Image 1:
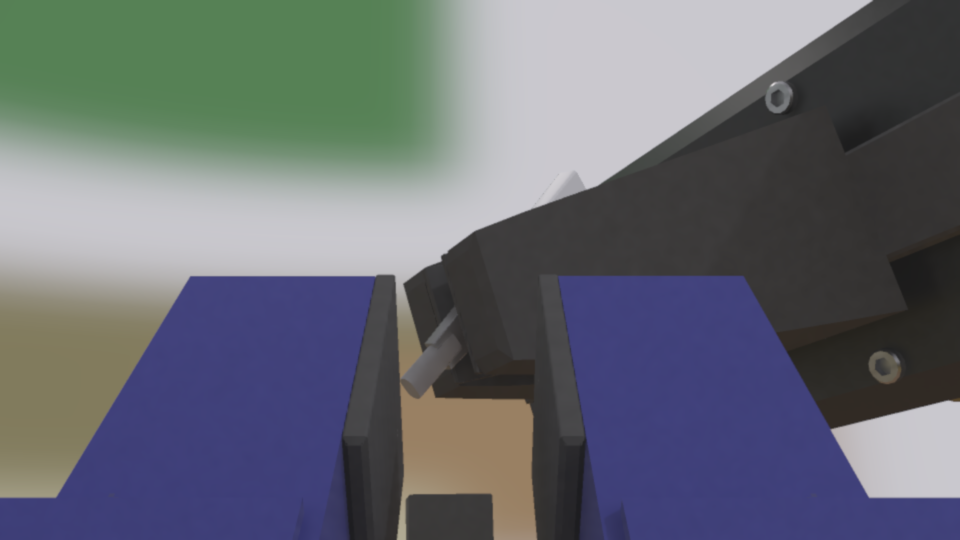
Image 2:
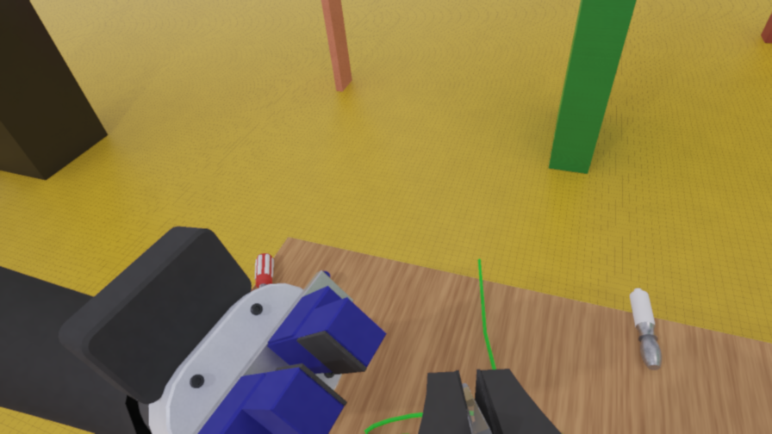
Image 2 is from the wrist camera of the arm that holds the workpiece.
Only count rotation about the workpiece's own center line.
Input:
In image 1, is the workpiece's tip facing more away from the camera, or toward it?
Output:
Toward

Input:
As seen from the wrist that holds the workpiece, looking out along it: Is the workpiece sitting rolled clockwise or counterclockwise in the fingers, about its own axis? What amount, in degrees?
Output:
19° counterclockwise

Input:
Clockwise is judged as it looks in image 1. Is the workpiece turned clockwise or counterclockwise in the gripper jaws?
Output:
Clockwise
